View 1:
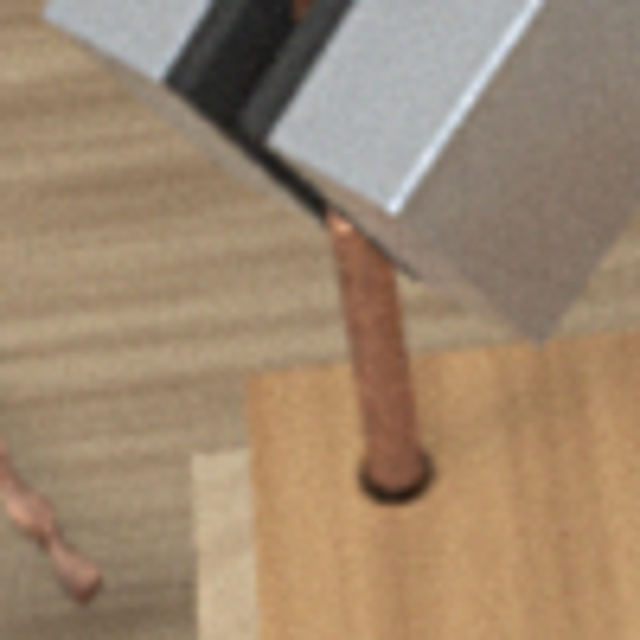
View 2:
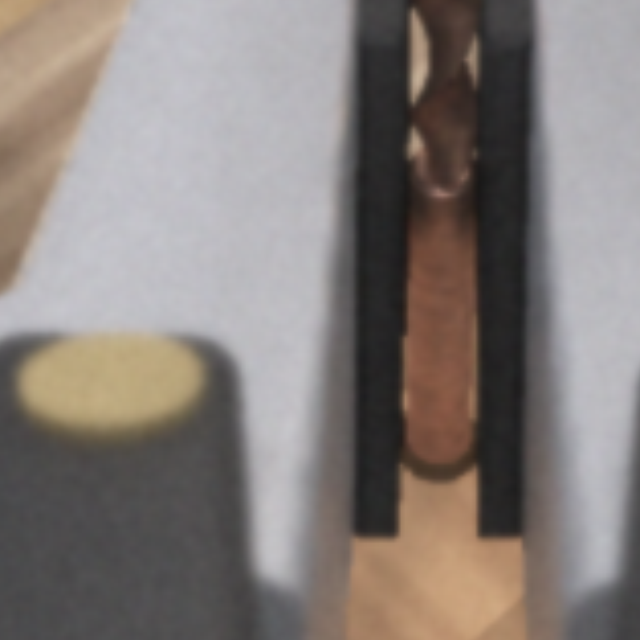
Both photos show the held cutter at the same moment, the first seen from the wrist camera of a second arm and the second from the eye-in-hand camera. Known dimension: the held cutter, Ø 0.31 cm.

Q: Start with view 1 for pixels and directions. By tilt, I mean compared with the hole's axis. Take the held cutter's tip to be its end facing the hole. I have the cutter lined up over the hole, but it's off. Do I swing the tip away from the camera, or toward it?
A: Toward the camera.

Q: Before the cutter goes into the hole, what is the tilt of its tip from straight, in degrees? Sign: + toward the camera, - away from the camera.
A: -3°

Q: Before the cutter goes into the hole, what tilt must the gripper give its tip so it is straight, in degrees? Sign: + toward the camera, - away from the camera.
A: +3°
